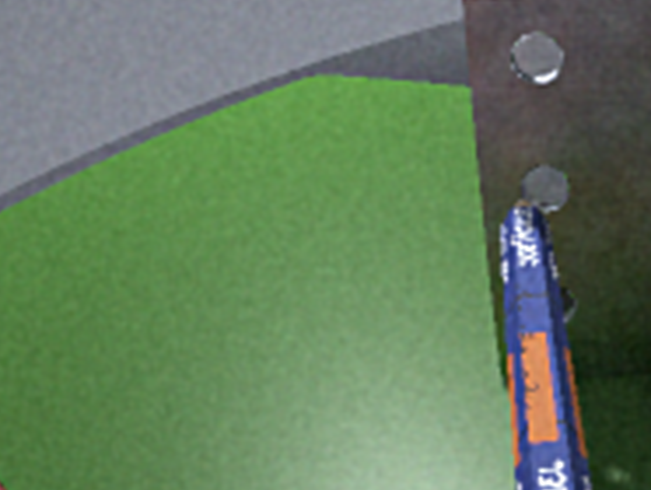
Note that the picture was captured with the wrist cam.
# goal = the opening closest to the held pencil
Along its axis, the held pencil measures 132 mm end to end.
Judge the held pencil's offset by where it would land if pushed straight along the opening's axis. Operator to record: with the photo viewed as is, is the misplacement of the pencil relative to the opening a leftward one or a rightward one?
Leftward

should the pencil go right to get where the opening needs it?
yes

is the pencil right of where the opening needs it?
no

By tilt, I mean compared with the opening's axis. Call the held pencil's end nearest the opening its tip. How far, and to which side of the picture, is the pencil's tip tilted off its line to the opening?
8° to the left

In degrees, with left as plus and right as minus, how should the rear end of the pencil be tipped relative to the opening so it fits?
+8°
